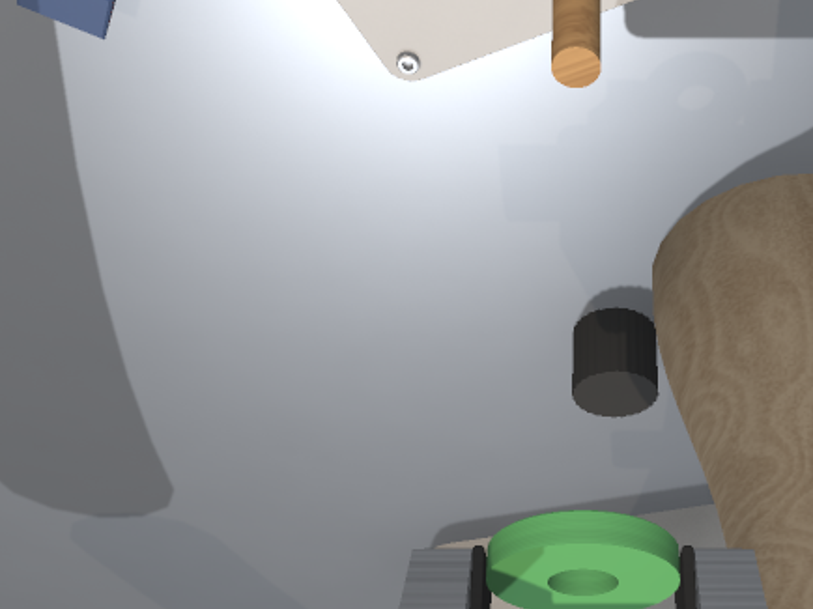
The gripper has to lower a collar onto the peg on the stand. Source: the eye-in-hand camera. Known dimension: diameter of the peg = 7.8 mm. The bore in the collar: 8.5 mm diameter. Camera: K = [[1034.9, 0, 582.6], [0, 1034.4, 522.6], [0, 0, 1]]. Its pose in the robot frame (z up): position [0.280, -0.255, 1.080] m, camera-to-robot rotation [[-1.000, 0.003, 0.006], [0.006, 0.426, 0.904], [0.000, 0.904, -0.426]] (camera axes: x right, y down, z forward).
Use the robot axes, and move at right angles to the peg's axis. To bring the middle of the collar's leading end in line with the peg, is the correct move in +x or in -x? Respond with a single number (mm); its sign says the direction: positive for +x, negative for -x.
+1.1
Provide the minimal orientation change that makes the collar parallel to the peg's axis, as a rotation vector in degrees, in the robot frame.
[0, 0, 0]
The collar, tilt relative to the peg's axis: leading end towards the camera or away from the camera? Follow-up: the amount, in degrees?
0°
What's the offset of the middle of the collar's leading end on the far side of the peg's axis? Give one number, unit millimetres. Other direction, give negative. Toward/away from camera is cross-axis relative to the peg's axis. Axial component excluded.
-1.6
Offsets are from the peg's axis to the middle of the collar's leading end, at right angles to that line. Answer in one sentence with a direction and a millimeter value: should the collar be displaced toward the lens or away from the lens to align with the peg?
It should be displaced 1.6 mm away from the lens.
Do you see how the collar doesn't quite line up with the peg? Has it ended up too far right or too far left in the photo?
It's ended up too far right.
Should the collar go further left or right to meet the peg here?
left
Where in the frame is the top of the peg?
[576, 68]
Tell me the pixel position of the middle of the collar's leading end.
[583, 550]
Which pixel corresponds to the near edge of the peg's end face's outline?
[576, 47]
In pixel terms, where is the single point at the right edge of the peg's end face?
[601, 68]
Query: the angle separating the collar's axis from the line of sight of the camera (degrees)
66°
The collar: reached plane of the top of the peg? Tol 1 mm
no
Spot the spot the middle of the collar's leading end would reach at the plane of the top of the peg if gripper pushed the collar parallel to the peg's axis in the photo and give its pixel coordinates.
[583, 59]
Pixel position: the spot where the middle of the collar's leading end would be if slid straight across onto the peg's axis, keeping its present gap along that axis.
[574, 555]
